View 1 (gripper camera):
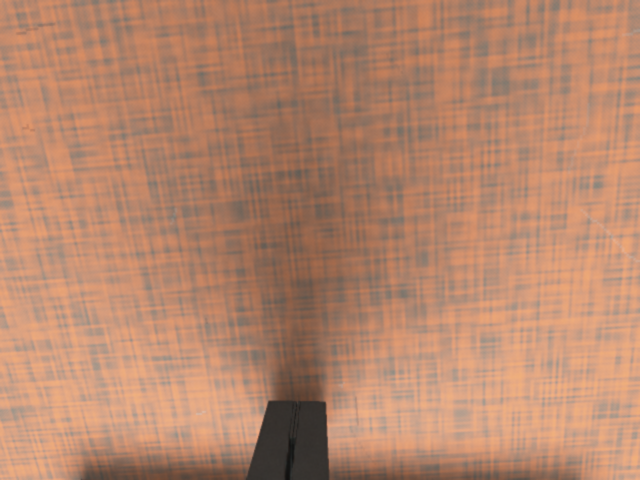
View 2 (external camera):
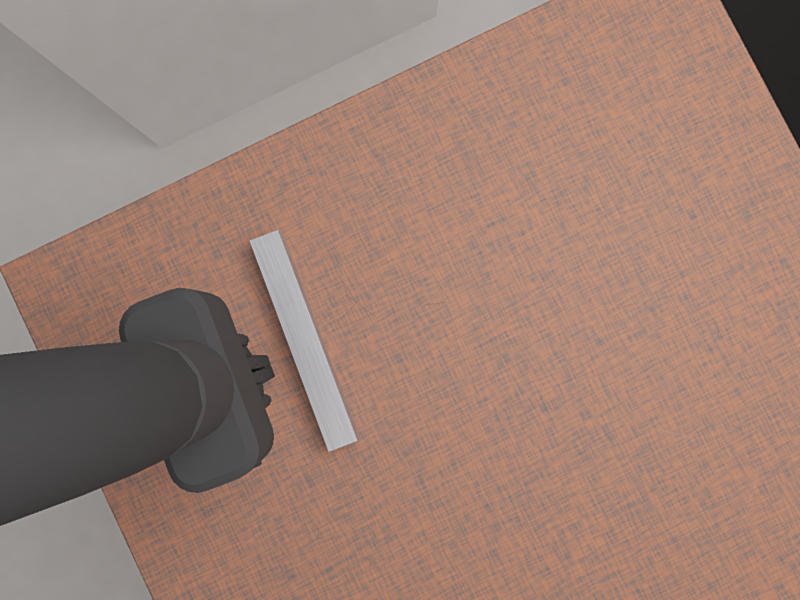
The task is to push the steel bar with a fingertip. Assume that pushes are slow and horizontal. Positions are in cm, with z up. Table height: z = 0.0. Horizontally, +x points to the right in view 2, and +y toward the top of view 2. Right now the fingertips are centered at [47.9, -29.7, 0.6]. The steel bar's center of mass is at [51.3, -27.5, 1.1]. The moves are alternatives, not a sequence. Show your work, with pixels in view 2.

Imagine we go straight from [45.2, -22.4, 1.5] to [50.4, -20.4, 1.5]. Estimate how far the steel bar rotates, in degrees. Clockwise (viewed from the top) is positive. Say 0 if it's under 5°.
Center of mass: [305, 339]
Path: [222, 269] to [294, 241]
Looking along the push, its line passes 7.0 cm left of the center of mass.
Pushing on the left turns it clockwise.
Answer: 20

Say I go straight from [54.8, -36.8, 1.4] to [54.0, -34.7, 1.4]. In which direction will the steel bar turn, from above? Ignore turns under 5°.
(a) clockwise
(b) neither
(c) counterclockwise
Center of mass: [305, 339]
Path: [353, 468] to [342, 439]
The line of the push goes through the center of mass.
That leaves almost no lever to turn it.
Answer: b
